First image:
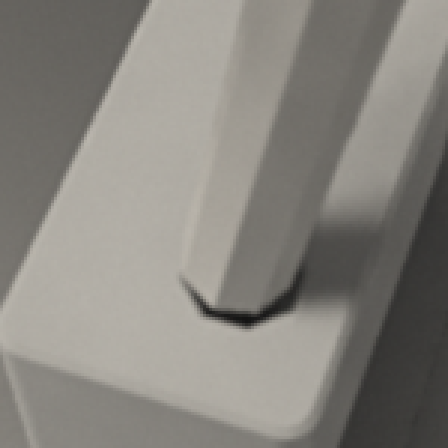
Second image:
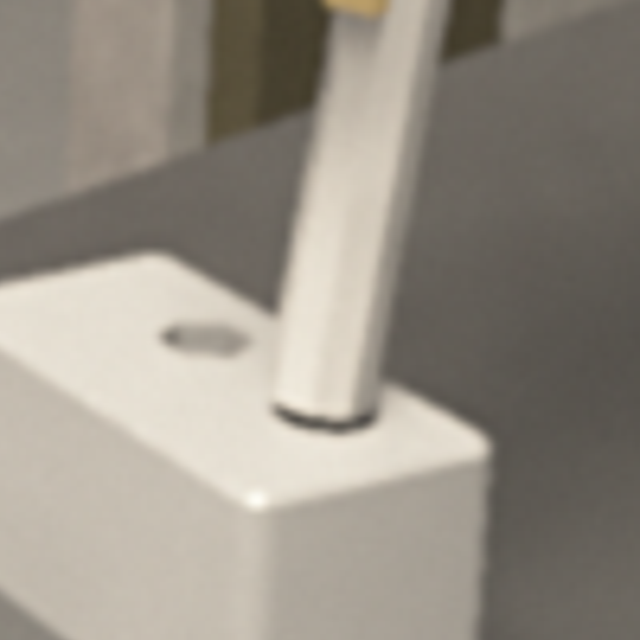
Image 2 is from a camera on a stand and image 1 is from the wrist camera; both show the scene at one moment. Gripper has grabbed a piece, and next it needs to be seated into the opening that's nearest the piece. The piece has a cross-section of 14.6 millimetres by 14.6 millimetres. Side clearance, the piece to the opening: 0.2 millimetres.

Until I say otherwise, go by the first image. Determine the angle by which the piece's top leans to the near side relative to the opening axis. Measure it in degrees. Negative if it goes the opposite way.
2

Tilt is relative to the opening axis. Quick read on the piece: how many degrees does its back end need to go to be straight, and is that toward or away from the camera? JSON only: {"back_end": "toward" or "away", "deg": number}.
{"back_end": "away", "deg": 2}

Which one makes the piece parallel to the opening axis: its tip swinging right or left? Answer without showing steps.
right

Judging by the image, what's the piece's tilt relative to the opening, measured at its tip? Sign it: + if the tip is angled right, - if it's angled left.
-10°
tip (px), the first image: [236, 262]
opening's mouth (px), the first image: [244, 274]
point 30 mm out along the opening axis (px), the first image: [245, 138]
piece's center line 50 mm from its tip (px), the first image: [315, 21]
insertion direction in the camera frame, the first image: [0.02, 0.42, 0.91]
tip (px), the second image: [317, 402]
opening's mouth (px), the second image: [326, 410]
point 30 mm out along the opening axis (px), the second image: [337, 228]
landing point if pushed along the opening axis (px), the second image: [316, 411]
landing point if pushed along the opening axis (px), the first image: [236, 268]
